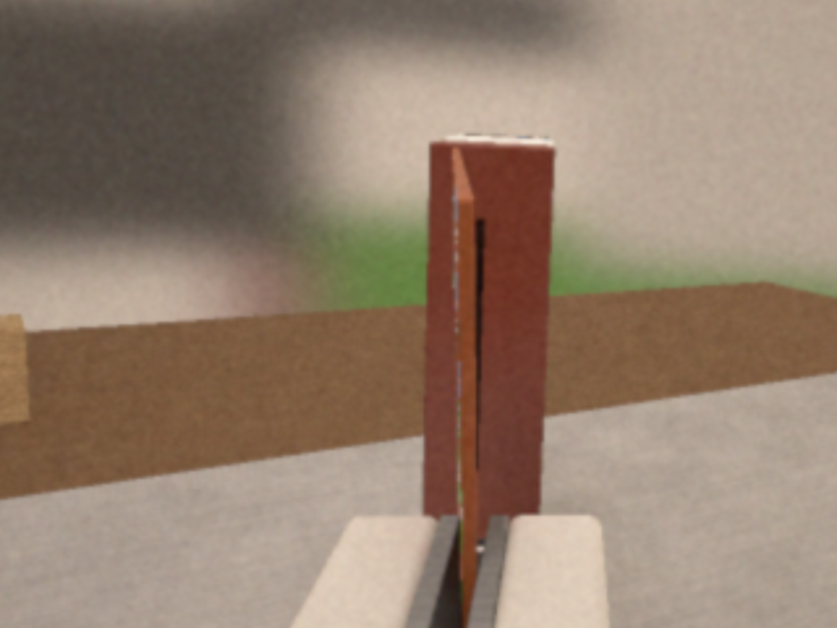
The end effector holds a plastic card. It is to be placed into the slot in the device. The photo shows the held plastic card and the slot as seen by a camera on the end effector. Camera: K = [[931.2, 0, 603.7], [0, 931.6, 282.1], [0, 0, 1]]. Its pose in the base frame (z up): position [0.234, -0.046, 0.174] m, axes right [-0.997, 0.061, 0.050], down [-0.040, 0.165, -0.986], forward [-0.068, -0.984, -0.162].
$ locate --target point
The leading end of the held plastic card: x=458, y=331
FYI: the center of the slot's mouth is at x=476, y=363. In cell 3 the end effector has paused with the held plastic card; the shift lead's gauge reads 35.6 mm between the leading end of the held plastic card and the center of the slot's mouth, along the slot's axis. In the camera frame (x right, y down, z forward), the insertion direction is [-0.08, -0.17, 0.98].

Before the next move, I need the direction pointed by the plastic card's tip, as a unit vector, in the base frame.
[0.10, -0.99, 0.00]

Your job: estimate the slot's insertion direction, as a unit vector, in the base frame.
[0.02, -1.00, 0.00]

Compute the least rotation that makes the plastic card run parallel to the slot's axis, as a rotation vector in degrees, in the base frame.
[0, 0, -5]

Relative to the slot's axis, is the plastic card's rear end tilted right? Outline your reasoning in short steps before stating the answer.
Tip at x=458, y=331
50 mm back along its center line: x=462, y=447
If it were straight, that would be at x=417, y=444
The difference has a component of 45.0 px right
At about 10.51 px/mm, that's 45.0 / 10.51 = 4.3 mm
Its rear end leans asin(4.3 / 50) = 5° that way, so its tip points left
Final answer: Yes

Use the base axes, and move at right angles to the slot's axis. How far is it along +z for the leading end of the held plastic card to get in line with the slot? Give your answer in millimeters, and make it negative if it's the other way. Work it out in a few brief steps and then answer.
Move right ≈ 0.3 mm, along [-1.00, -0.02, 0.05]
Move down in the image ≈ 14.2 mm, along [-0.05, 0.00, -1.00]
z: 0.3 × 0.05 + 14.2 × -1.0 = -14.2 mm
Final answer: -14.2

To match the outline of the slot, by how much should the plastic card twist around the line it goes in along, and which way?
Clockwise, 2°.

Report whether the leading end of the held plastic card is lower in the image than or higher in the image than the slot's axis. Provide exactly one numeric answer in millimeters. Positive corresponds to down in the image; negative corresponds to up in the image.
-14.2

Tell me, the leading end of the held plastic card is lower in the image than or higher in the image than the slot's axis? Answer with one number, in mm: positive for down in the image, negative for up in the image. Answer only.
-14.2

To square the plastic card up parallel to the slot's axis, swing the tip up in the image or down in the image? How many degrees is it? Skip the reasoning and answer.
1° down

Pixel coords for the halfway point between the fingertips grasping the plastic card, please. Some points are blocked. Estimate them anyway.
x=476, y=594

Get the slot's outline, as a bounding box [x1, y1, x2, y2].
[467, 221, 485, 498]

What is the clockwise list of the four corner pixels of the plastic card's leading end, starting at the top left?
x=452, y=157, x=458, y=157, x=463, y=494, x=457, y=494

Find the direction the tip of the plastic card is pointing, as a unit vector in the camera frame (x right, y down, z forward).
[-0.16, -0.17, 0.97]

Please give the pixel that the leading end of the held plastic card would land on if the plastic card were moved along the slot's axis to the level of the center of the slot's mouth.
x=473, y=289
